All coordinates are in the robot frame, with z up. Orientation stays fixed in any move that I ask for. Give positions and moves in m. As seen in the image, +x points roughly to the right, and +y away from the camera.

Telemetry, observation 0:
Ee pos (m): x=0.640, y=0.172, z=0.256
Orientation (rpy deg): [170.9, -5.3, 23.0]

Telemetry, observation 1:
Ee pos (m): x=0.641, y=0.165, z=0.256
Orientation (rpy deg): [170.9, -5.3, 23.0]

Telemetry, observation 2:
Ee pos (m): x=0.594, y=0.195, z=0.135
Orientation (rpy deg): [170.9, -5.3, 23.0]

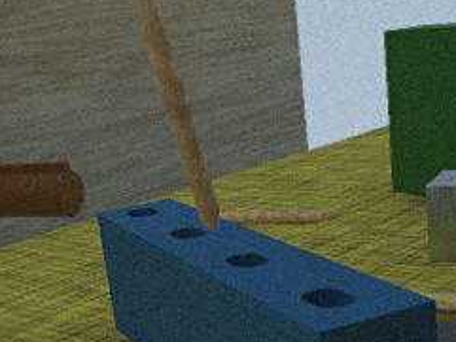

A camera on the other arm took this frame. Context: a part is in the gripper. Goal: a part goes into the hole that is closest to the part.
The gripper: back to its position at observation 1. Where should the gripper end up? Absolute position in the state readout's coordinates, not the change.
x=0.641, y=0.165, z=0.256
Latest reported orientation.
[170.9, -5.3, 23.0]
